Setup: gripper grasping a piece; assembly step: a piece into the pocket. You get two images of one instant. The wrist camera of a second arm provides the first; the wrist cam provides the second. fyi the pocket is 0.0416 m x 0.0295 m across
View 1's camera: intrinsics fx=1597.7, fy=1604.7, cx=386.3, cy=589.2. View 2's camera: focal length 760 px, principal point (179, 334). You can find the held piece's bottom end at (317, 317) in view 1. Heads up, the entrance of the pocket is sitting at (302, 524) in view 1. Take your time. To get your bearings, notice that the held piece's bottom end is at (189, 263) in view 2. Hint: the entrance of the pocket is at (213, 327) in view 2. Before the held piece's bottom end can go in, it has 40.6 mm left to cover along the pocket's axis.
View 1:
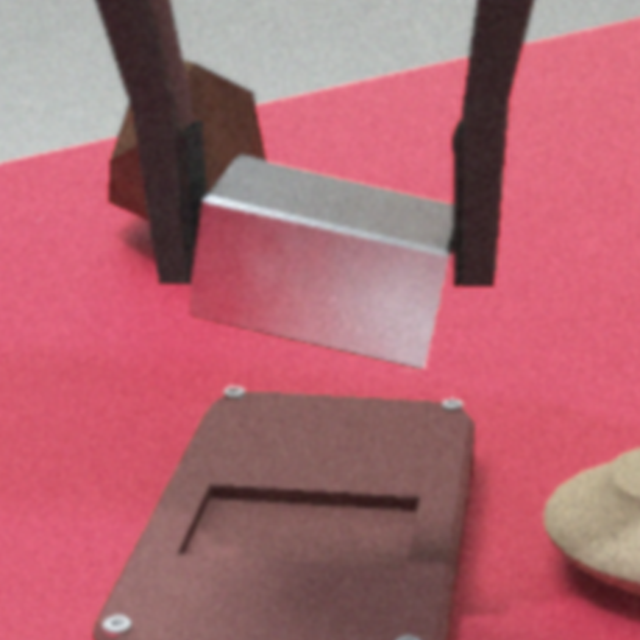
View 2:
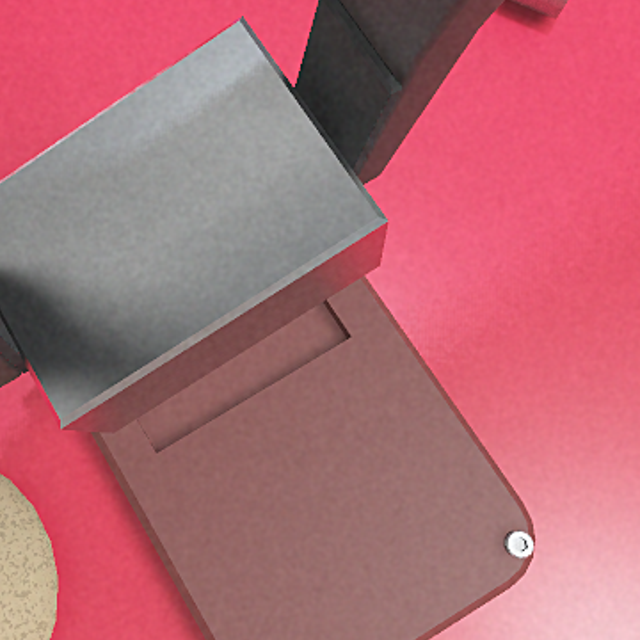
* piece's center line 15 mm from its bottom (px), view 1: (332, 234)
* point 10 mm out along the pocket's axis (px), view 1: (302, 475)
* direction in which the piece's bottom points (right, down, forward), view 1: [-0.19, 0.85, 0.49]
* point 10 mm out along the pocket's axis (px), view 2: (212, 312)
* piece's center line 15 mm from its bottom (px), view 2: (163, 232)
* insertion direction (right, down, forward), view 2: [0.06, 0.25, 0.97]
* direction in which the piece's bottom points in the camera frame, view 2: [0.21, 0.15, 0.97]
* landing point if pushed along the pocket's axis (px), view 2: (199, 336)
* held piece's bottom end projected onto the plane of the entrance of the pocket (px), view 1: (319, 525)

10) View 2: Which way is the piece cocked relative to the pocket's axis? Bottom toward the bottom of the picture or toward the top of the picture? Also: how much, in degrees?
up, 5°

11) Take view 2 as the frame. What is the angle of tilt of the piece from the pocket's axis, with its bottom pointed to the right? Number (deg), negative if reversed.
9

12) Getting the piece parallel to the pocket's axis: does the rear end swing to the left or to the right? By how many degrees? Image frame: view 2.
right, 9°

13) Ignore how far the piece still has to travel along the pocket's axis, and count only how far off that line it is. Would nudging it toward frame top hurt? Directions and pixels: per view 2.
No

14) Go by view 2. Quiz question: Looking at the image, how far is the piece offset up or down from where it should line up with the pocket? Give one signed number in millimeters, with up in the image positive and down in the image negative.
-1.7 mm
